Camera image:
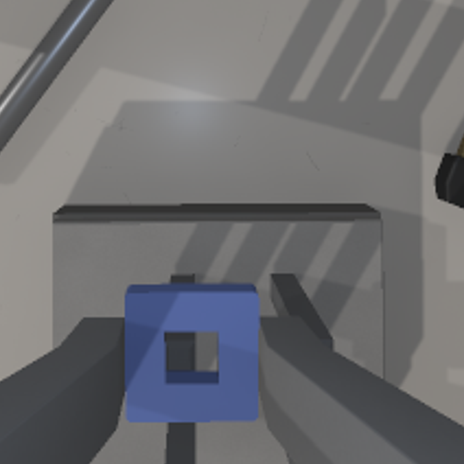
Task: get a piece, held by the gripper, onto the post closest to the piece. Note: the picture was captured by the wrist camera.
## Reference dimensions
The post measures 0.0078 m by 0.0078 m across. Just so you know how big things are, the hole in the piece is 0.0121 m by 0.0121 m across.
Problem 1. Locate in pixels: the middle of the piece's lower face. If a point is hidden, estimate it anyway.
(191, 346)
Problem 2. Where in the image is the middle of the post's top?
(179, 359)
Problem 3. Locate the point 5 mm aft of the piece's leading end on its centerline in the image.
(191, 357)
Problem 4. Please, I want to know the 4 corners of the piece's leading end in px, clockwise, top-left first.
(126, 283), (256, 282), (255, 407), (128, 408)
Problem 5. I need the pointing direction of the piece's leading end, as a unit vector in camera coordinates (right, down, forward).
[-0.01, -0.06, 1.00]
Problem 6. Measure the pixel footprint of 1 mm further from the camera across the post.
4.3
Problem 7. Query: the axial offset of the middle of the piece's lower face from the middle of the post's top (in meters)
0.0014
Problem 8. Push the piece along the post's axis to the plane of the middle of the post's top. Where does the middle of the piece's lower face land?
(191, 343)
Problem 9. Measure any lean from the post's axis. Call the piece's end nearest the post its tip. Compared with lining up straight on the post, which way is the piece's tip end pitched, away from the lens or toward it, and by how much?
Toward the lens, 4.4°
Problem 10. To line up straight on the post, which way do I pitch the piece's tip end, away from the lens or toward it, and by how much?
Away from the lens, 4.4°
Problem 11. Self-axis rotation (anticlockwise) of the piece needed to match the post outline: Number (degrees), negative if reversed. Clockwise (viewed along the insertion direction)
0.0
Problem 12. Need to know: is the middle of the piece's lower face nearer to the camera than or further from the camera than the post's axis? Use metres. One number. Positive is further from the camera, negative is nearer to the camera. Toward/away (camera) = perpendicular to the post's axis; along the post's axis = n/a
-0.0037
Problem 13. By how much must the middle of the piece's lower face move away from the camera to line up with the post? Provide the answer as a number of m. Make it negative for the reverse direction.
0.0037
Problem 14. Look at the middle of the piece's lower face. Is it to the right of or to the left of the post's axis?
right
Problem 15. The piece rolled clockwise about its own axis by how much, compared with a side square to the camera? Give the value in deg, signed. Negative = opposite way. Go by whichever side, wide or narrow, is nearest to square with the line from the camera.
1.0
